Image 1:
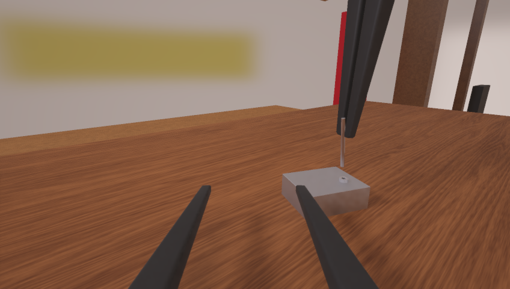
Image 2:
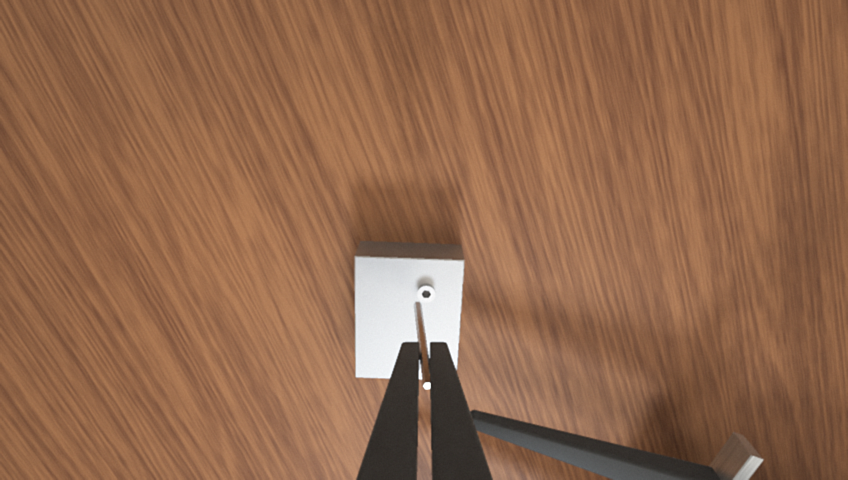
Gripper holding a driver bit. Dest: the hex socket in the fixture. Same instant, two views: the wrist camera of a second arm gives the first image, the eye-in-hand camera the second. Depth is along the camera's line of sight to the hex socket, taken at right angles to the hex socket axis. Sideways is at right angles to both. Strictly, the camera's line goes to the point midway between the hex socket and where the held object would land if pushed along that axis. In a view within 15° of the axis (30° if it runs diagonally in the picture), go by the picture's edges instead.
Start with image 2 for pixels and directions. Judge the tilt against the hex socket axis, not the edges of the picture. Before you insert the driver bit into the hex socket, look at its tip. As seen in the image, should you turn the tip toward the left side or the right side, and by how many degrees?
The right side, 5 degrees
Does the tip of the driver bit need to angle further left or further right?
Further right
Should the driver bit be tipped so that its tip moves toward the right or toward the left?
Its tip should move toward the right.
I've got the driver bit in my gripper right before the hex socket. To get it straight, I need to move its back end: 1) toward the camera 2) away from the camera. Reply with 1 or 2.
1
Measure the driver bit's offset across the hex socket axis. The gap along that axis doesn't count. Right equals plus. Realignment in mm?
3.5 mm
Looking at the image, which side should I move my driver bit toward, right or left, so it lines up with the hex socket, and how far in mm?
Right, 3.5 mm
